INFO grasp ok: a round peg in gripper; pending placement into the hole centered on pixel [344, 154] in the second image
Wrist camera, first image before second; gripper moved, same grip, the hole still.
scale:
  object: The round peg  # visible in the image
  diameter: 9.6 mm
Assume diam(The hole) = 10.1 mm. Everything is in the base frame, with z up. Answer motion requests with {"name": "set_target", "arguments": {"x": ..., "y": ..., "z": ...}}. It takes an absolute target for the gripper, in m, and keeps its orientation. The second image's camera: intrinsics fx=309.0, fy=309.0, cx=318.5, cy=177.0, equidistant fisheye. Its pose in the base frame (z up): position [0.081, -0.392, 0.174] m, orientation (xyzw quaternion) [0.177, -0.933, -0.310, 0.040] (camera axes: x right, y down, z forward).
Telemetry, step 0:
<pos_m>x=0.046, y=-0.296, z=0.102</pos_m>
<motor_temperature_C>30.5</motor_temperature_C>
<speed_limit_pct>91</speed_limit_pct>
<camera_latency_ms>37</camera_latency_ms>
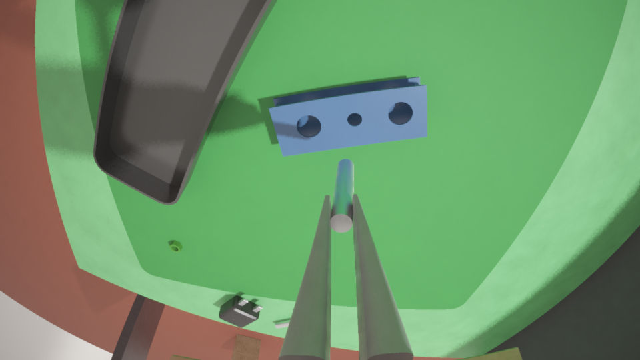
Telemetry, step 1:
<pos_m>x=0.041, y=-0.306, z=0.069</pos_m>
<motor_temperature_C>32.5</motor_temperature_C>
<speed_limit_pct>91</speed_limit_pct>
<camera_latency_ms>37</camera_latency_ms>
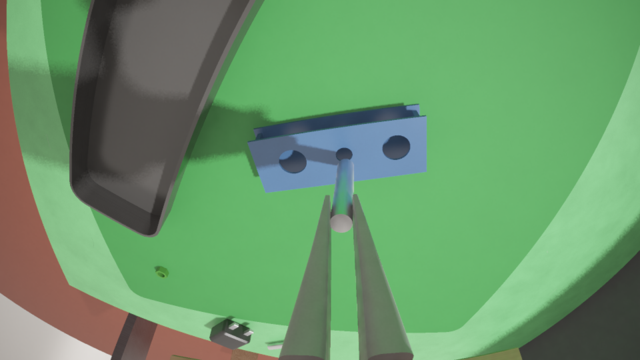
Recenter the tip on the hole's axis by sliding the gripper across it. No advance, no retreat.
{"name": "set_target", "arguments": {"x": 0.043, "y": -0.308, "z": 0.069}}
